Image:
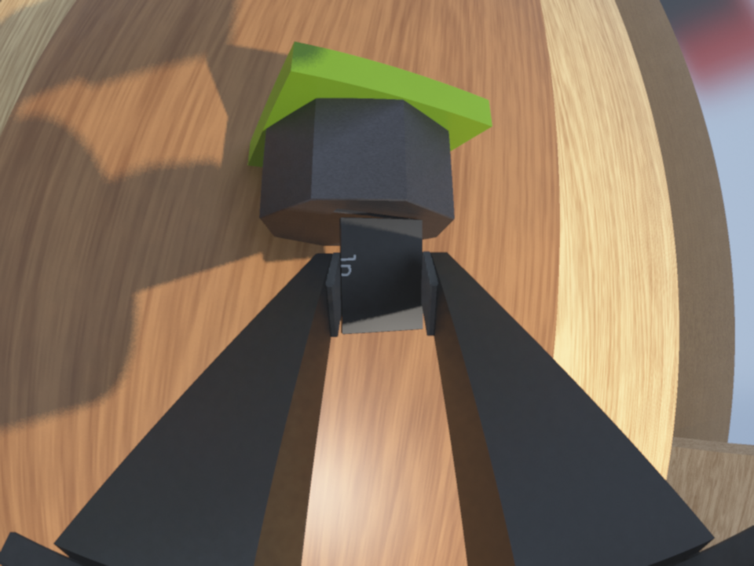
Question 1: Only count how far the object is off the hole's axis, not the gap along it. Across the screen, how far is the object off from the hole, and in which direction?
2 mm to the right

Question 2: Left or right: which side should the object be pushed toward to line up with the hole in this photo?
left

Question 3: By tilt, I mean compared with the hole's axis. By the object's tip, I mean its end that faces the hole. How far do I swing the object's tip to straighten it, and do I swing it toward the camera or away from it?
9°, away from the camera
